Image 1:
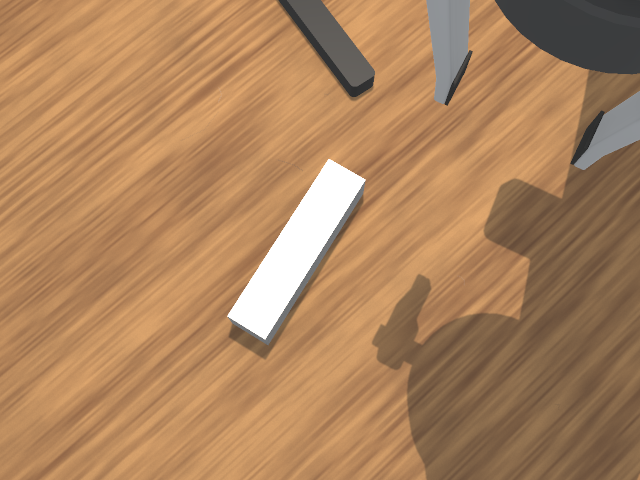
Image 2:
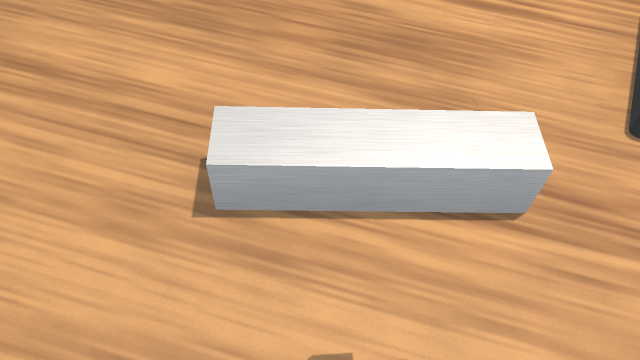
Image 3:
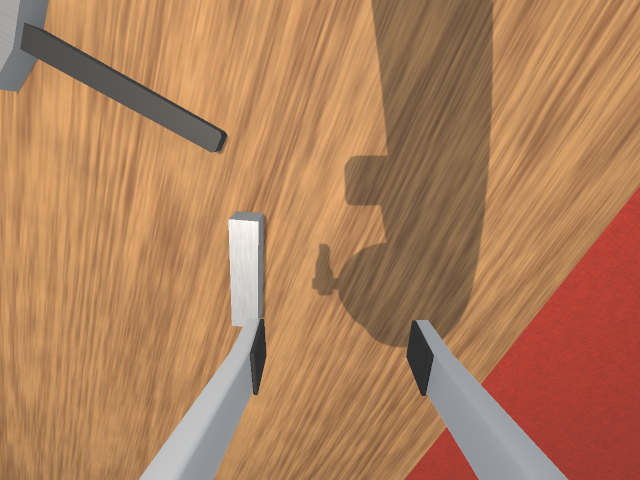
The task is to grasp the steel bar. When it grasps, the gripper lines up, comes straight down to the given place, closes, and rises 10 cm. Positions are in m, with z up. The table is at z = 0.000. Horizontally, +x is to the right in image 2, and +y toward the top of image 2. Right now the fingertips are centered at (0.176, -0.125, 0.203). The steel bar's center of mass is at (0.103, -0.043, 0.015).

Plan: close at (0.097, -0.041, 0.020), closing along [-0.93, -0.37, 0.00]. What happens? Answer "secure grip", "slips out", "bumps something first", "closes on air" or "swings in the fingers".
bumps something first
